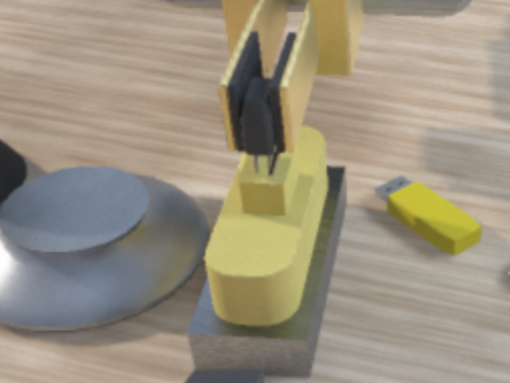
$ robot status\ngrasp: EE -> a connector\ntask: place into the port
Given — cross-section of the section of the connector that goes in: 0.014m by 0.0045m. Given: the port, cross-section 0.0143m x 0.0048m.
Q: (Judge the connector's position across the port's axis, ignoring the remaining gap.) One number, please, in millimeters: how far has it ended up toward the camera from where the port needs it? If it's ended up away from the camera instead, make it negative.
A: +2.8 mm
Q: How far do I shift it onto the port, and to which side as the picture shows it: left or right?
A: 1.0 mm to the right
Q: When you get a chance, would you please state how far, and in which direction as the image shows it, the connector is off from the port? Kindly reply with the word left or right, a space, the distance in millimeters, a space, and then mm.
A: left 1.0 mm
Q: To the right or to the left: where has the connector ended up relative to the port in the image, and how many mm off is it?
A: To the left, 1.0 mm
